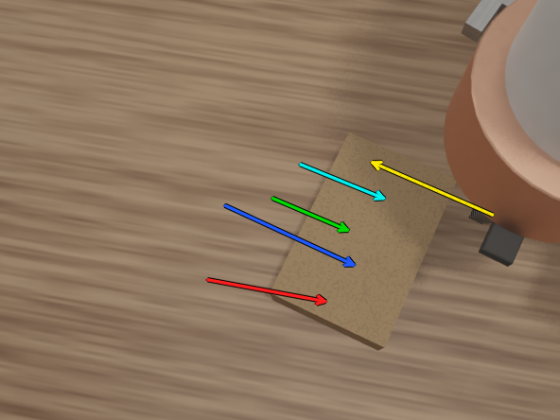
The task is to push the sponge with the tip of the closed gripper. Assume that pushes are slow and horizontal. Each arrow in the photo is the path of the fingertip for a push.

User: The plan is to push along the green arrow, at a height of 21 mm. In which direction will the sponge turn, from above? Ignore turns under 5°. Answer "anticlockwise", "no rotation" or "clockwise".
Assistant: no rotation

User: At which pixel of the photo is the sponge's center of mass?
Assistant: (363, 240)

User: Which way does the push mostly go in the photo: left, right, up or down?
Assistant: right

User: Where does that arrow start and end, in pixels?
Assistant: From (272, 198) to (347, 230)
